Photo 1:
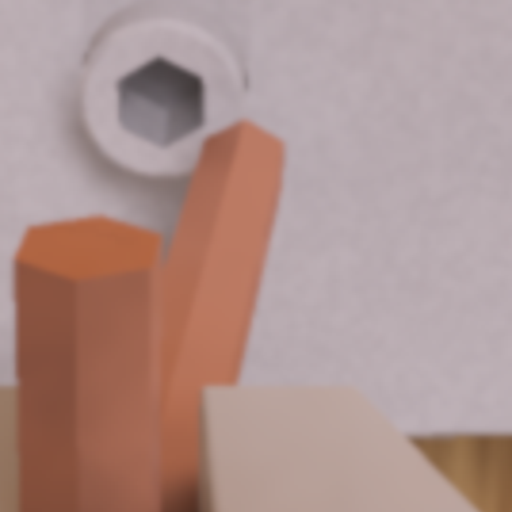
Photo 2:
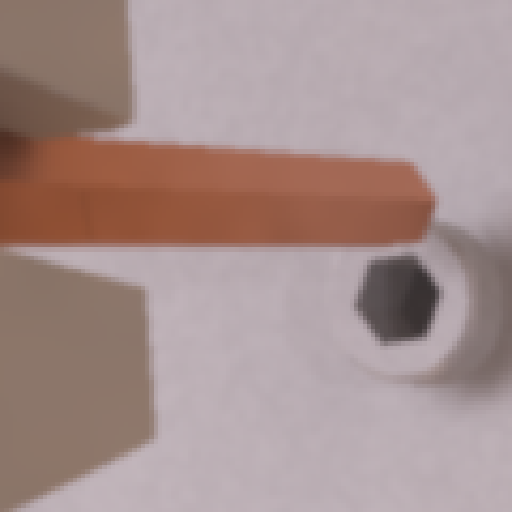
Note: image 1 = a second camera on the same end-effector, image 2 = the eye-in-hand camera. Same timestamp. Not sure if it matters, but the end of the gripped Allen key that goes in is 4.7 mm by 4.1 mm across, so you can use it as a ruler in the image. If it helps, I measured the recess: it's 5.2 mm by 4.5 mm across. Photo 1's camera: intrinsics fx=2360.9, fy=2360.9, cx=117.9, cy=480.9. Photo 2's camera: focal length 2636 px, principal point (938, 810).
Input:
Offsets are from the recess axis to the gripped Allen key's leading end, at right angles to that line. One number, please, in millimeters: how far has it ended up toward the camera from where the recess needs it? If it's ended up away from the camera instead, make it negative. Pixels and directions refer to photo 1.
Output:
-1.5 mm
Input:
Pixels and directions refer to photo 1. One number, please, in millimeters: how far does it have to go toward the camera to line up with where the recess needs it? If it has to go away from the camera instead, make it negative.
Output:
+1.5 mm
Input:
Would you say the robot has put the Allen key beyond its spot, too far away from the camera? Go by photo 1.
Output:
Yes
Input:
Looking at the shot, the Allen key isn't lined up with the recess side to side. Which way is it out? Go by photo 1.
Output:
Right
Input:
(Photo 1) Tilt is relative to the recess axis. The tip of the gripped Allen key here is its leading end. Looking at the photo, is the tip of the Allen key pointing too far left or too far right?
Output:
It's pointing too far right.
